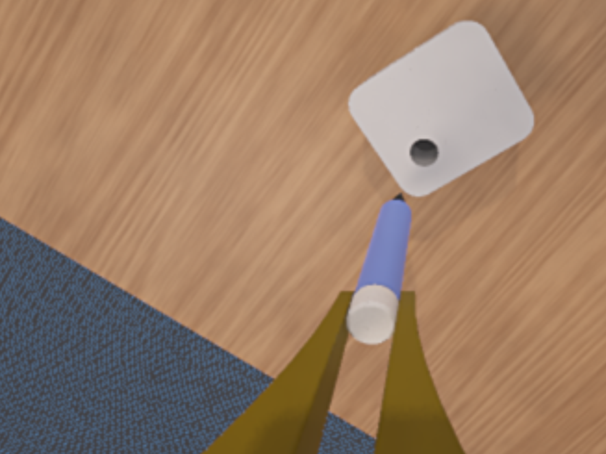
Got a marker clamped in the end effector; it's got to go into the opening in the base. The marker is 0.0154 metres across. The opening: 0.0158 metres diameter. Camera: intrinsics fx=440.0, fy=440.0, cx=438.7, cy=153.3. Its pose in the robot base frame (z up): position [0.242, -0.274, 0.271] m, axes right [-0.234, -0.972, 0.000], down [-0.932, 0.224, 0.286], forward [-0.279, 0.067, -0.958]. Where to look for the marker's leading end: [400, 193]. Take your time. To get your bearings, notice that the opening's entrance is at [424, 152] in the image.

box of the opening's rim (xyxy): [409, 138, 438, 166]
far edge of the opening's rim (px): [421, 166]
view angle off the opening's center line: 17°
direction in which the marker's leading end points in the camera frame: [0.00, -0.29, 0.96]

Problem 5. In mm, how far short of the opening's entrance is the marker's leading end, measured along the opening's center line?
Unclear from this far: probably 0 to 11 mm. A closer look would help.
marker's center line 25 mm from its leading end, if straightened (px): [396, 213]
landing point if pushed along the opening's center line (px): [401, 188]

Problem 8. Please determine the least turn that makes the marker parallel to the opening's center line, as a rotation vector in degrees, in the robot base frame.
[0, 0, 0]

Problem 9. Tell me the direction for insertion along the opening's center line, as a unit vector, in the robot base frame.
[0.00, 0.00, -1.00]

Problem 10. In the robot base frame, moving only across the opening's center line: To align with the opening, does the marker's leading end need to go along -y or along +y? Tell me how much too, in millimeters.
17.1 mm -y

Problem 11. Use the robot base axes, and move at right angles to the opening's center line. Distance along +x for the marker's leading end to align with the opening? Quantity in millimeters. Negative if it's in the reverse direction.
17.3

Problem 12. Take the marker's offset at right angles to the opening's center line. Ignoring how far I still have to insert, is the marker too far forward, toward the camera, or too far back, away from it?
It's too far back.

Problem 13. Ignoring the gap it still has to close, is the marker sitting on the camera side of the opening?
No
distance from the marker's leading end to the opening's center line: 24.3 mm
